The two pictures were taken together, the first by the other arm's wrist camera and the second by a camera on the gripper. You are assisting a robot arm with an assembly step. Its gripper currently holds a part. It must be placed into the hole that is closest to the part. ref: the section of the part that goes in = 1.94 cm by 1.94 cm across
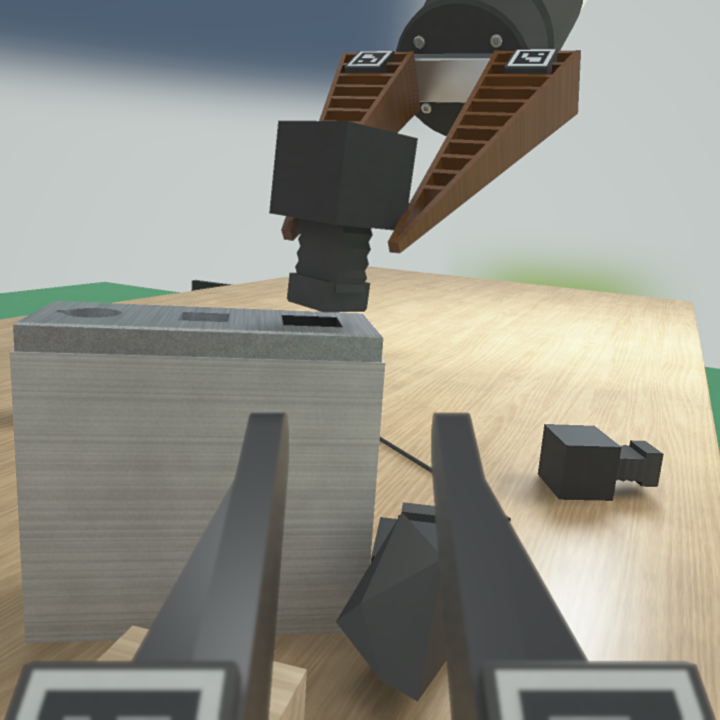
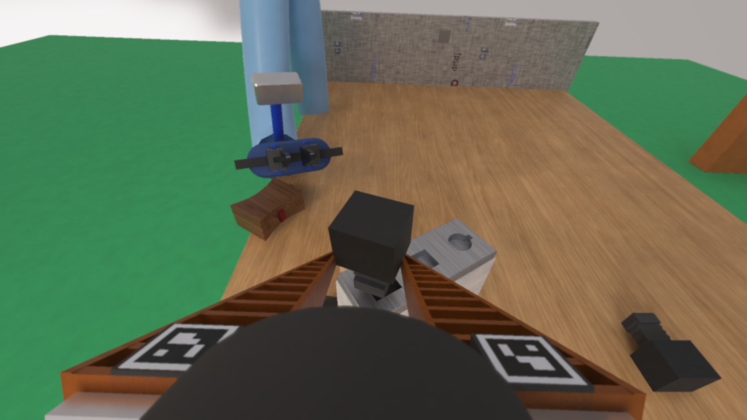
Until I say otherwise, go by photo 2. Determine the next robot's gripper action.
Tilt the part's upper end 3.0 degrees to the right and 2.2 degrees away from the viewer, pivoting on its leading end. Twist it 35.1 degrees clockwise, as seen from its upper end. Move the part 4 mm to the right and 3 mm away from the viewer. Then push it straight in.
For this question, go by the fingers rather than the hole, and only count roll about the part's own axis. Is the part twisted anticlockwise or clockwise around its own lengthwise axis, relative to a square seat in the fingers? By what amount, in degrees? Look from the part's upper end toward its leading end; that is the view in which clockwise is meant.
21.1 degrees clockwise
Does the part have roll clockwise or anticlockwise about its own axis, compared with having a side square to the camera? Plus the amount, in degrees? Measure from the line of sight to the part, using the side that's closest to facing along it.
24.4 degrees clockwise
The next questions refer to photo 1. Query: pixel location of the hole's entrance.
(311, 320)
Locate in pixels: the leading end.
(326, 306)
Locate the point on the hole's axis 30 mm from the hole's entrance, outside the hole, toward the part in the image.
(315, 231)
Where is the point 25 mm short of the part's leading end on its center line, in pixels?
(335, 232)
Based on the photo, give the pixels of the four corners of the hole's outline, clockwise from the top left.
(281, 314), (336, 316), (343, 327), (283, 325)
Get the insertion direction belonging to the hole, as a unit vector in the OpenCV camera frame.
[-0.06, 0.97, 0.23]
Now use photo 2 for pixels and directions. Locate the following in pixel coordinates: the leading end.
(374, 281)
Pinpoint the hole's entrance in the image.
(381, 282)
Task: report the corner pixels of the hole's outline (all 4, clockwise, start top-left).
(360, 278), (385, 266), (402, 287), (376, 301)
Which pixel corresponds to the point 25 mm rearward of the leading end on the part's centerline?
(374, 256)
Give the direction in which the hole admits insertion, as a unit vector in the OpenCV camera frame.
[-0.03, 0.75, 0.66]
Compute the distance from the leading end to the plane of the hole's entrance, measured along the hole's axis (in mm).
5
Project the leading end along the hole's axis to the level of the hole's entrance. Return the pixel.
(374, 285)
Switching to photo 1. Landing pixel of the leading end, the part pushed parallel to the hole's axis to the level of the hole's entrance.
(325, 321)
